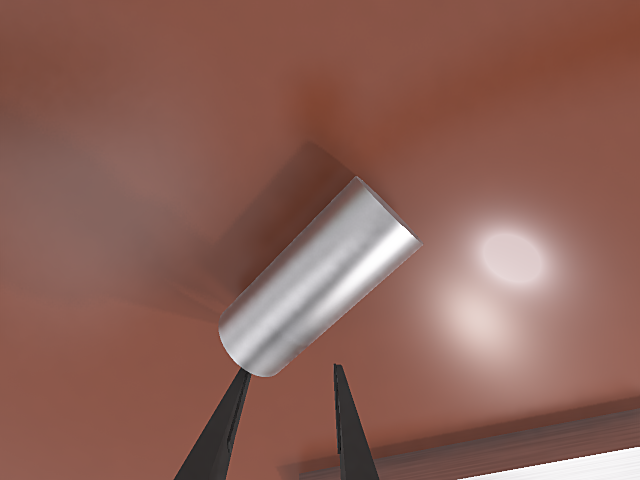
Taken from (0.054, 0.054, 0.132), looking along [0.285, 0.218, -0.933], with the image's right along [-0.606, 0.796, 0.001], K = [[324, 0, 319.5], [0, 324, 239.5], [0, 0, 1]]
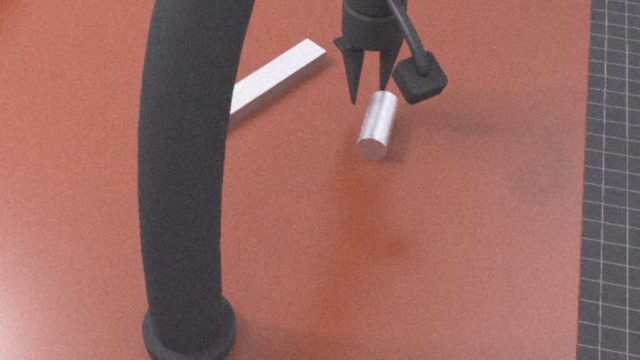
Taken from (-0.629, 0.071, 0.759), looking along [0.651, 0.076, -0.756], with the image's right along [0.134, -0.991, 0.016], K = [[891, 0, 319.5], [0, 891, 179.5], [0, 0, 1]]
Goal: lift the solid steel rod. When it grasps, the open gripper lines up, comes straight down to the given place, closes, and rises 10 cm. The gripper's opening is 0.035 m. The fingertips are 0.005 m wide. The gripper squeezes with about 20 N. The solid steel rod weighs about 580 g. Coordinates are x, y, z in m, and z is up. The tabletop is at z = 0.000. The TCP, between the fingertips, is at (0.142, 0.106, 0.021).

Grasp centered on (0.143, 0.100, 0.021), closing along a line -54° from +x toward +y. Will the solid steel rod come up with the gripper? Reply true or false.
false
